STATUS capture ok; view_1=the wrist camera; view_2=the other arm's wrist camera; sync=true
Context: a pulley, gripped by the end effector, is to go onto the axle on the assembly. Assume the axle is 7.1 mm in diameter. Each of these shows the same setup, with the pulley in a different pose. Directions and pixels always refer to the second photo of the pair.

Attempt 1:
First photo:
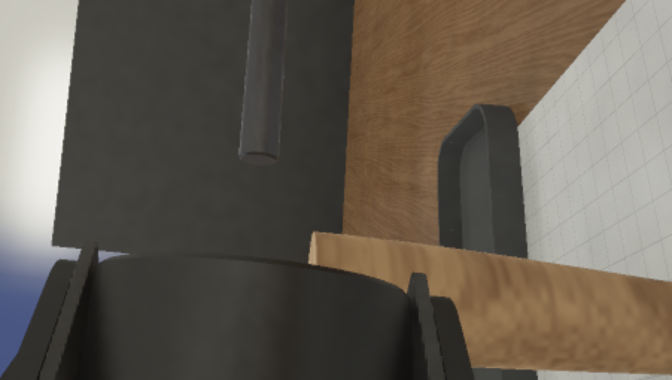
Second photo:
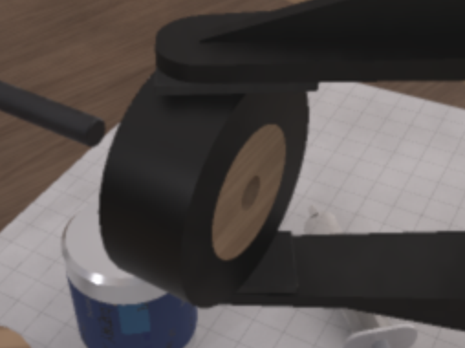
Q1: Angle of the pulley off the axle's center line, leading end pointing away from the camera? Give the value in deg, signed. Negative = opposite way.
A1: 0

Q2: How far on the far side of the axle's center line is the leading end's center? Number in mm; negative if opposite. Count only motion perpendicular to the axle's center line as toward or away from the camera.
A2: 0
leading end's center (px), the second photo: [171, 162]
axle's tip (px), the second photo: [97, 133]
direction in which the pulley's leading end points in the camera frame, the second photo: [-0.81, -0.36, 0.46]

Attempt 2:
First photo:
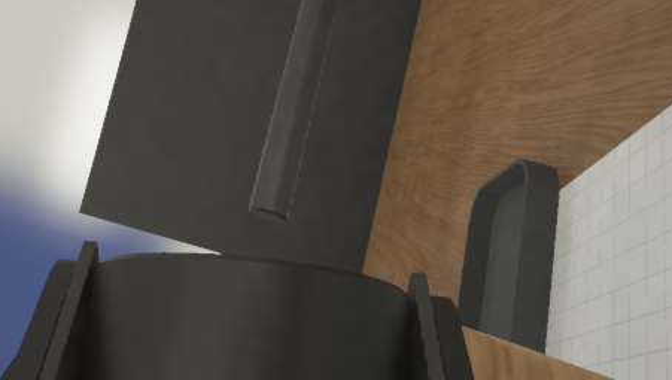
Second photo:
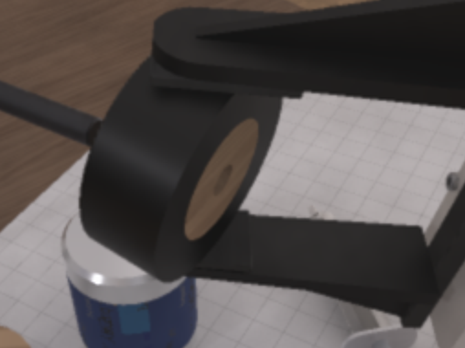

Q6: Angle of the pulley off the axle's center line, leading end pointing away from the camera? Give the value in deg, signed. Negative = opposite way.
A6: -8

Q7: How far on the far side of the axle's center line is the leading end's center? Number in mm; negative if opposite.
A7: 3
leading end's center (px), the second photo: [148, 140]
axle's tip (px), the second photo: [97, 133]
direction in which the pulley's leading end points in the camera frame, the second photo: [-0.82, -0.47, 0.33]

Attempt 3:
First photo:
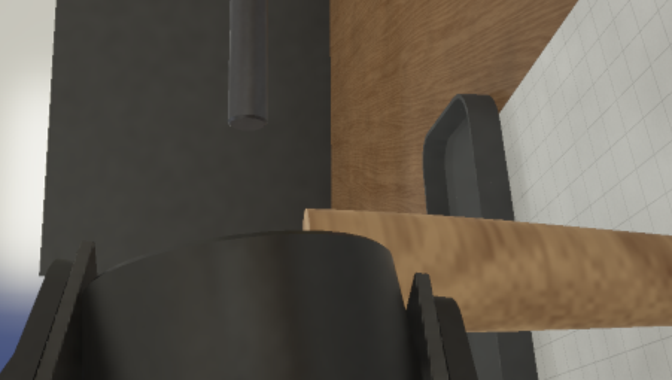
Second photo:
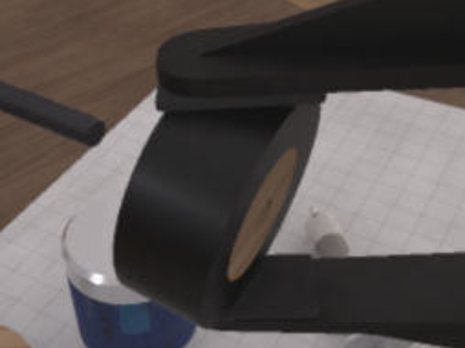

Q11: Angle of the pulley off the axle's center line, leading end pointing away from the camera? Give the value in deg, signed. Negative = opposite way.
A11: -9

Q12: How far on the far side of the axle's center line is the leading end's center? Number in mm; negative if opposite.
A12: -4
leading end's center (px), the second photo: [178, 175]
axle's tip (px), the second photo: [97, 133]
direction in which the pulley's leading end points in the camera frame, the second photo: [-0.85, -0.42, 0.31]

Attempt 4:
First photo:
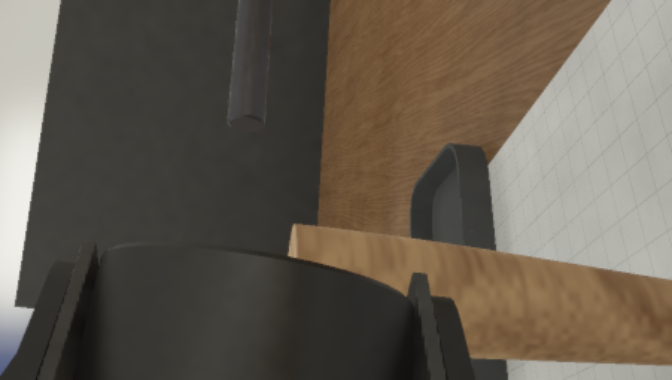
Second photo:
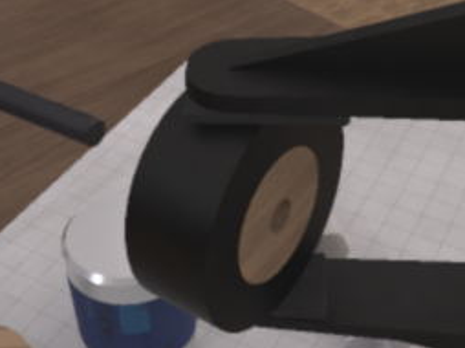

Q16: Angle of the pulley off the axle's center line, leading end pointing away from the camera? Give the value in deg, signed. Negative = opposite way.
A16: 5

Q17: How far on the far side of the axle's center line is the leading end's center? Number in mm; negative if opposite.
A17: 3
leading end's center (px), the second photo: [202, 184]
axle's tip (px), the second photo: [97, 133]
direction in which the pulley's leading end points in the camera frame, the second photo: [-0.77, -0.35, 0.54]
